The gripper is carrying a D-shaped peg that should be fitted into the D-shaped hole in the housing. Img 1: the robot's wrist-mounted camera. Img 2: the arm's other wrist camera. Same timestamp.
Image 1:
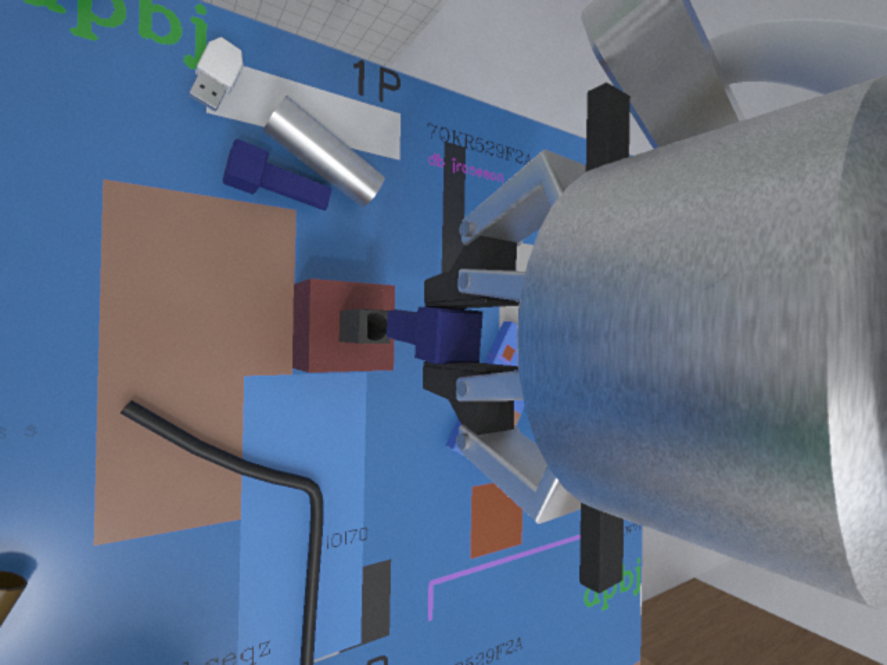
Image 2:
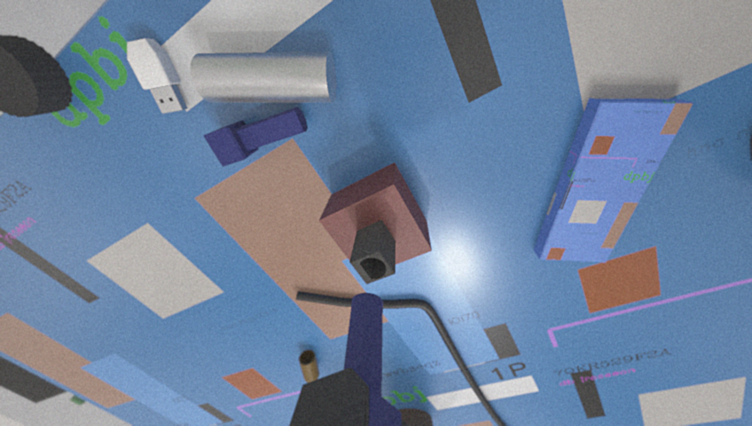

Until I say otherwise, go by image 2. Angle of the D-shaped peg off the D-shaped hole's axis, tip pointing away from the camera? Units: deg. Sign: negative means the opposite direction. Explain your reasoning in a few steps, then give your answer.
Tip at (366, 302)
20 mm back along its center line: (363, 355)
If it were straight, that would be at (360, 352)
The difference has a component of 3.1 px away from the camera
At about 1.87 px/mm, that's 3.1 / 1.87 = 1.7 mm
Its back end leans asin(1.7 / 20) = 5° that way, so its tip points toward the camera
Answer: -5

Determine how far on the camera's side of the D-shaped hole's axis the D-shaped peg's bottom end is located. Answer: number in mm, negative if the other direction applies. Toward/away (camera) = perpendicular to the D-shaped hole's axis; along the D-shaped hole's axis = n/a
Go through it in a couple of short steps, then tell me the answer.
Image 2: tip at (366, 302), D-shaped hole at (372, 268)
Image 1: tip at (395, 324), D-shaped hole at (375, 326)
Let g be the gap along the axis, d the offset away from image 2's camera, and s the offset to the right in image 2
s ≈ -0.5 mm
In image 2 it looks 12.9 mm out along the axis: 0.67 g + 0.74 d = 12.9
In image 1 it looks 8.0 mm out along the axis: 0.4 g - 0.56 d + 0.73 s = 8.0
Solving: g = 20.0 mm, d = -0.7 mm
Answer: 0.7

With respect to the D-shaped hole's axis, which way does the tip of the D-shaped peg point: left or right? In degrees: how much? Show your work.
Tip at (366, 302)
20 mm back along its center line: (363, 355)
If it were straight, that would be at (360, 352)
The difference has a component of 3.0 px right
At about 3.13 px/mm, that's 3.0 / 3.13 = 1.0 mm
Its back end leans asin(1.0 / 20) = 3° that way, so its tip points left
Answer: left, 3°
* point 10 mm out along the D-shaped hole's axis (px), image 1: (384, 326)
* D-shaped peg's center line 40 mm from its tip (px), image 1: (447, 334)
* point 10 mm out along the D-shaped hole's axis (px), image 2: (370, 285)
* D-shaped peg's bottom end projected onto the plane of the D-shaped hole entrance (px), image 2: (371, 267)
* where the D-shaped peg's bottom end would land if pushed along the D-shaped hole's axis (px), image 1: (375, 324)
